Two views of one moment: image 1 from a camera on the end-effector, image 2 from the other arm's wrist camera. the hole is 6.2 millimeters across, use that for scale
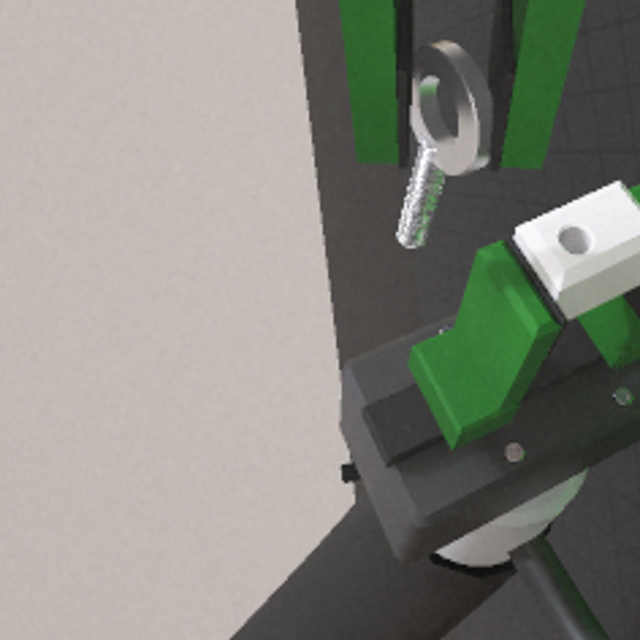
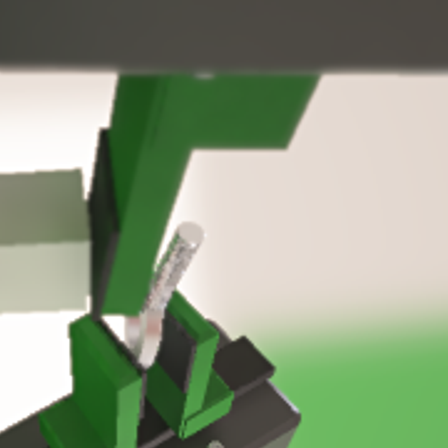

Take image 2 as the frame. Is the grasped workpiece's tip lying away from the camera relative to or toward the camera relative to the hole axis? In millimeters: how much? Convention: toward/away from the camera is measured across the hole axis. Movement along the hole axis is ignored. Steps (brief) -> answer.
Image 2: tip at [190, 231], hole at [40, 288]
Image 1: tip at [411, 236], hole at [576, 238]
Let g be the gap along the axis, d the offset away from image 2's camera, and s the offset to the right in image 2
s ≈ 27.7 mm
In image 2 it looks -9.0 mm out along the axis: 0.57 g - 0.81 d + 0.15 s = -9.0
In image 1 it looks -10.7 mm out along the axis: 0.52 g + 0.44 d - 0.73 s = -10.7
Solving: g = 2.9 mm, d = 18.3 mm
Final answer: 18.3 mm away

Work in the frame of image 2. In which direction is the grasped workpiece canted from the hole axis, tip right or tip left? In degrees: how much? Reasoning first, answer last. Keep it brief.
Tip at [190, 231]
30 mm back along its center line: [148, 309]
If it were straight, that would be at [174, 312]
The difference has a component of 25.8 px left
At about 4.41 px/mm, that's 25.8 / 4.41 = 5.9 mm
Its rear end leans asin(5.9 / 30) = 11° that way, so its tip points right
Final answer: 11° right

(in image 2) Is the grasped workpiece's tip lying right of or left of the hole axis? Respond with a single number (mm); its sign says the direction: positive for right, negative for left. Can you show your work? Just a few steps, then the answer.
Tip at [190, 231], hole at [40, 288]
Gap along the axis ≈ 2.9 mm
Pushed straight in, it lands at [192, 222]
Its miss has a component of 146.6 px right
Scale that way ≈ 5.3 px/mm
Offset = 146.6 / 5.3 = 27.7 mm
Final answer: 27.7
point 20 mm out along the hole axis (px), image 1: [595, 184]
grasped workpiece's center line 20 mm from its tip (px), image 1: [429, 172]
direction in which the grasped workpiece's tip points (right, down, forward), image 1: [-0.15, 0.68, 0.72]
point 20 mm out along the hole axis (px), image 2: [44, 341]
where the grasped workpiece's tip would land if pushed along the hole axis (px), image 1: [411, 244]

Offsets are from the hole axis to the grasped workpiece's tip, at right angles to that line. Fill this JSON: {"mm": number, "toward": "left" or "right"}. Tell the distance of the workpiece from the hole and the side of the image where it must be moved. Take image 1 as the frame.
{"mm": 32.0, "toward": "right"}

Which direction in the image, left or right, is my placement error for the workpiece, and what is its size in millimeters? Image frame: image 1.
Left, 32.0 mm
